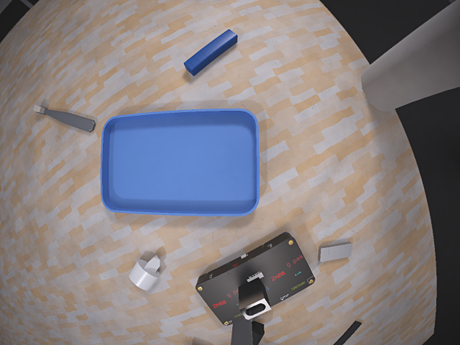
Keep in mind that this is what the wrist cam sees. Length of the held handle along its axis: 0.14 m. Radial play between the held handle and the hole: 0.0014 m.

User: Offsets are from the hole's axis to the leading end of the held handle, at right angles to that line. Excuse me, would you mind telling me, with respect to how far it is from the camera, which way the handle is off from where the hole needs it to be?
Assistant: Too far from the camera
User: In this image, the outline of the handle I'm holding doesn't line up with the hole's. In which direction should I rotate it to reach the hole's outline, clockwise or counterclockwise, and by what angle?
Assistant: Counterclockwise, 19°.
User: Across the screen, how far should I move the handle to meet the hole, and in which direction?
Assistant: 13 mm to the right
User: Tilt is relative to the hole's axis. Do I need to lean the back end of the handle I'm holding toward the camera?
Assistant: No.
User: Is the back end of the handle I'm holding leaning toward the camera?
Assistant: Yes.
